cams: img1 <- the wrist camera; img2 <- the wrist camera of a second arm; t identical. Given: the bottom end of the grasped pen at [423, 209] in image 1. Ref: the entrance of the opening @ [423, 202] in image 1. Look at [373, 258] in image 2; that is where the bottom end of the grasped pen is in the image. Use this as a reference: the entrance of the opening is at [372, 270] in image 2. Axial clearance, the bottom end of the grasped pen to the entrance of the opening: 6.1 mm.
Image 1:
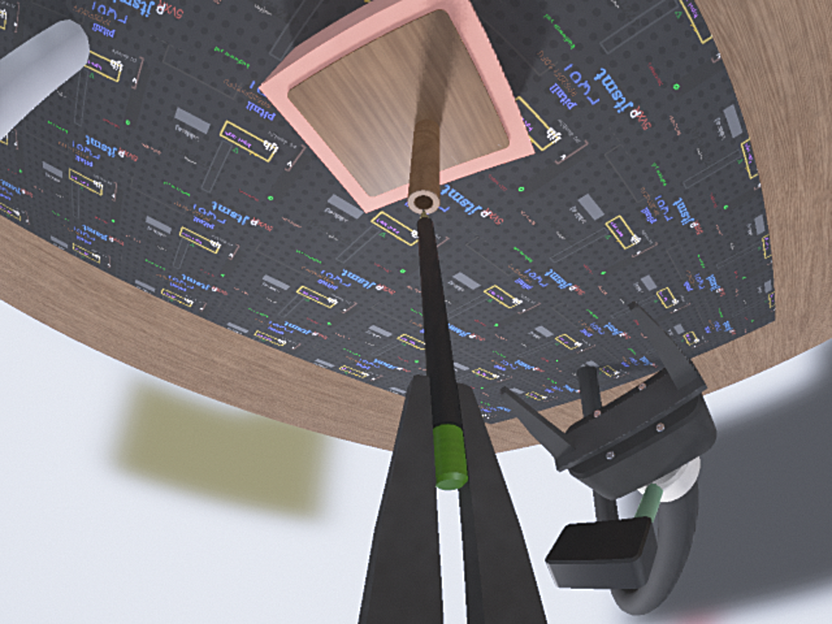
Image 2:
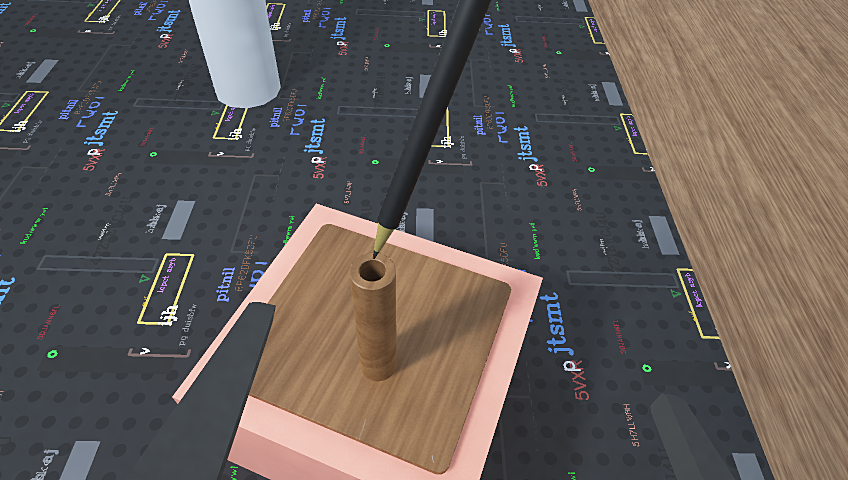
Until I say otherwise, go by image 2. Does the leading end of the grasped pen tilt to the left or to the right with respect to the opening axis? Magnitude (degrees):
18° left
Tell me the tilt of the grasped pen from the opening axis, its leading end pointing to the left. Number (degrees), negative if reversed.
18
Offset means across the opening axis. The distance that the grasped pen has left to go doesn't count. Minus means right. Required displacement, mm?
0.7 mm
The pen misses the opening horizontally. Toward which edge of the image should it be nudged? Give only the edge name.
left
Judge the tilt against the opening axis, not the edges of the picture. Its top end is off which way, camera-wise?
Away from the camera.
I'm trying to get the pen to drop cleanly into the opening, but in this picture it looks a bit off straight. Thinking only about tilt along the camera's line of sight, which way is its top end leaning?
Away from the camera
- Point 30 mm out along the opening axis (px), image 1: [421, 247]
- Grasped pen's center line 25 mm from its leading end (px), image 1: [425, 232]
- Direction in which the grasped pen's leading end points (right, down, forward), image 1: [0.00, -0.59, 0.81]
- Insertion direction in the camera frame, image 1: [0.06, -0.83, 0.56]
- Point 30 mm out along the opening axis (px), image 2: [368, 212]
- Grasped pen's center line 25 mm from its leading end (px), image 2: [395, 202]
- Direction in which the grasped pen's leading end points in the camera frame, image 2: [-0.34, 0.72, 0.61]
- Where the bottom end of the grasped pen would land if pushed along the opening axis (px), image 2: [374, 269]
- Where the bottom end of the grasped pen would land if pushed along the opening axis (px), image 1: [423, 201]
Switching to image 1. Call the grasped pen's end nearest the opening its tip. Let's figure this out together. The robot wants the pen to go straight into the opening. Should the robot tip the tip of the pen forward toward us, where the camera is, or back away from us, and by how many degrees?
Forward toward us, 20 degrees.
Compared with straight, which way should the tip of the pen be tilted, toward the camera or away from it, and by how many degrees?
Toward the camera, 20°
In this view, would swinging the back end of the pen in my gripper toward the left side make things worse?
No
